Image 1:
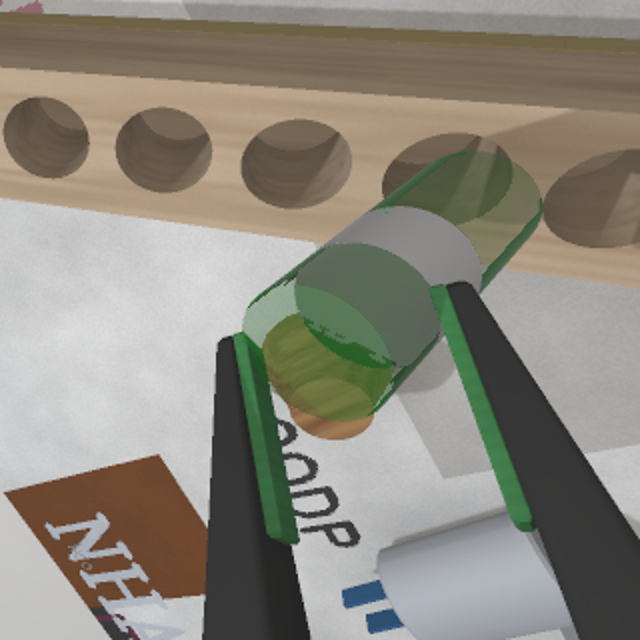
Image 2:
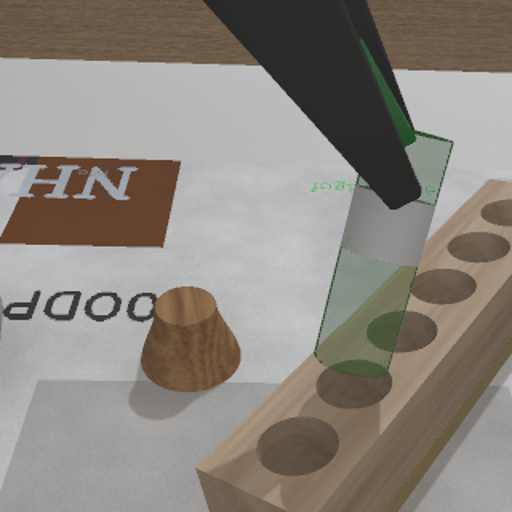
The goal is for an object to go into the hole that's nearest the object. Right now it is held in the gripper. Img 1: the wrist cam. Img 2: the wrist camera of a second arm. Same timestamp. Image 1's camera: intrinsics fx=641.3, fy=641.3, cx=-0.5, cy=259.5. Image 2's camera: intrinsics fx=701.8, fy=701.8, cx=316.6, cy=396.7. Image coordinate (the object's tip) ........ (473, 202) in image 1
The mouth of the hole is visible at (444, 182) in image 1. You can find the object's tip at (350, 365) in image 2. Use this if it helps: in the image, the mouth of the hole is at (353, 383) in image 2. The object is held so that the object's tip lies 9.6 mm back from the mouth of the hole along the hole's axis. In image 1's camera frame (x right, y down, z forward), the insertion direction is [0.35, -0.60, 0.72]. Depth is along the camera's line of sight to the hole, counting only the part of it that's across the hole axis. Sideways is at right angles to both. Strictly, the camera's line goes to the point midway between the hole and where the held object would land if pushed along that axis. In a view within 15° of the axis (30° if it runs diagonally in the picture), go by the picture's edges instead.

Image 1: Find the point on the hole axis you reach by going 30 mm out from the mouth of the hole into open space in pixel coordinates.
(471, 269)

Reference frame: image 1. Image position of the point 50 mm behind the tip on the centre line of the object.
(354, 313)

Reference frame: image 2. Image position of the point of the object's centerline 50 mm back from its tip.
(398, 185)

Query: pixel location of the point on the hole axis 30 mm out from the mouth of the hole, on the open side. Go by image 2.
(345, 297)

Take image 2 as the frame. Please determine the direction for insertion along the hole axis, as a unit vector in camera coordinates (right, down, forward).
[0.11, 0.75, 0.65]

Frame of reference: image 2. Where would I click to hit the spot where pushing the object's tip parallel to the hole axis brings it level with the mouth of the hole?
(352, 391)

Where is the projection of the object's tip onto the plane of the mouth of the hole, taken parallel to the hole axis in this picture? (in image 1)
(465, 177)

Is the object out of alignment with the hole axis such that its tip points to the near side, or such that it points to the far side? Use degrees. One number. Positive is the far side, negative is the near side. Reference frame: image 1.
19

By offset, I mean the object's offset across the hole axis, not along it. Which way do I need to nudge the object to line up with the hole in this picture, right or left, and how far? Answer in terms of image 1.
Left, 3.5 mm

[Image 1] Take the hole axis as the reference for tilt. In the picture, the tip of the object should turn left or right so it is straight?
left

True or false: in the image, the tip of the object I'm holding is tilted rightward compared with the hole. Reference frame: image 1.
True

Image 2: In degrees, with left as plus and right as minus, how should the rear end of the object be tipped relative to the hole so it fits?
+20°

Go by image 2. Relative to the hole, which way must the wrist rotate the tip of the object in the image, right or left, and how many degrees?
Right, 20 degrees
